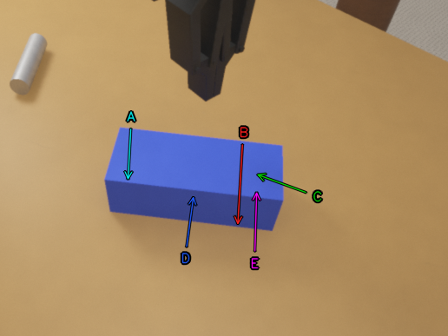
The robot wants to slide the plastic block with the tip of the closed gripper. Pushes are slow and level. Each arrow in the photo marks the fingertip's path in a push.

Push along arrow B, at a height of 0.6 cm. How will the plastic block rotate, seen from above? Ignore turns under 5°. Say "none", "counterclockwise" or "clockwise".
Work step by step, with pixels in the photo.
The push goes from (242, 144) to (237, 223).
In the photo, it goes mostly down.
The center of mass is at (195, 178). Projected to the push's height, it's at (194, 189).
The push's line passes right of the center of mass.
Pushing down, right of the center of mass, turns it clockwise.
Answer: clockwise
